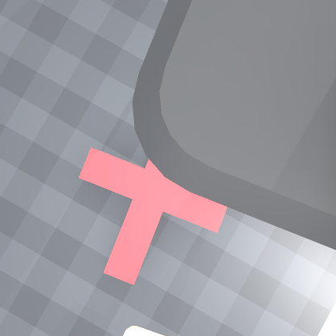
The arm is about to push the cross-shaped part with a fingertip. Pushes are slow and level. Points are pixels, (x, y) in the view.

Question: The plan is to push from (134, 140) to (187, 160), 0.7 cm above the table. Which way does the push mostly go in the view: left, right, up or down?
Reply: right

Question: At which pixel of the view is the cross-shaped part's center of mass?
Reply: (154, 189)

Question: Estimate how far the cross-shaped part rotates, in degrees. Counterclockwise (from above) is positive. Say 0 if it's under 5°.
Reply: -28
